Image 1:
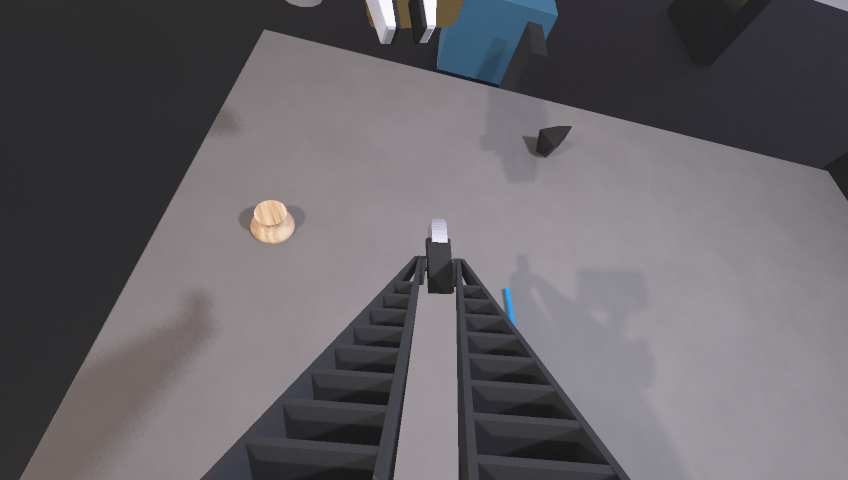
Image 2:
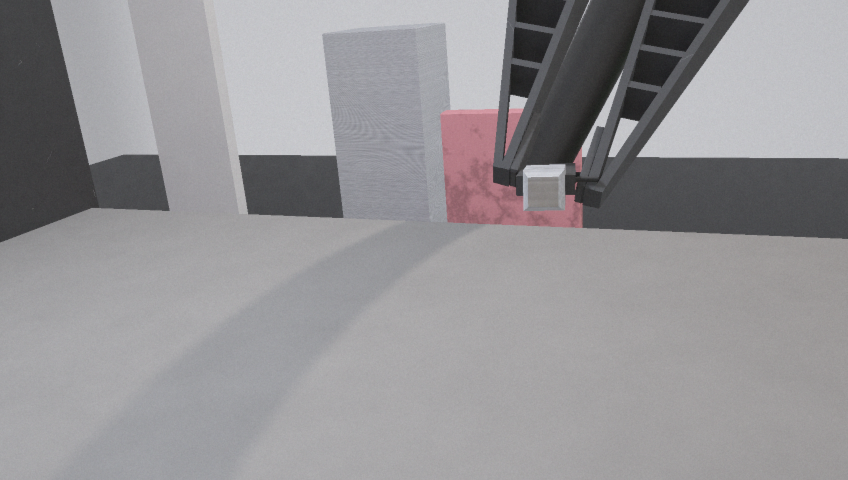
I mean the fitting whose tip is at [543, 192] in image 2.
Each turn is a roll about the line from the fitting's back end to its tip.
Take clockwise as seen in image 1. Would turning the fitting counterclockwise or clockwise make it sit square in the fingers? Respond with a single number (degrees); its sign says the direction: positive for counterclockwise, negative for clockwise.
+14

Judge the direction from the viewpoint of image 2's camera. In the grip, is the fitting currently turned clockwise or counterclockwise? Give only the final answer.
Counterclockwise

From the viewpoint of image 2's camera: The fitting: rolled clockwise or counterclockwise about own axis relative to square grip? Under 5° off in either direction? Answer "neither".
Counterclockwise

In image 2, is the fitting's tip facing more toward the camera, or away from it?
Toward

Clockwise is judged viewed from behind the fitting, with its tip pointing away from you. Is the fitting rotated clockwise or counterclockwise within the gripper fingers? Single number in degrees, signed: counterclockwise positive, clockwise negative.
-14
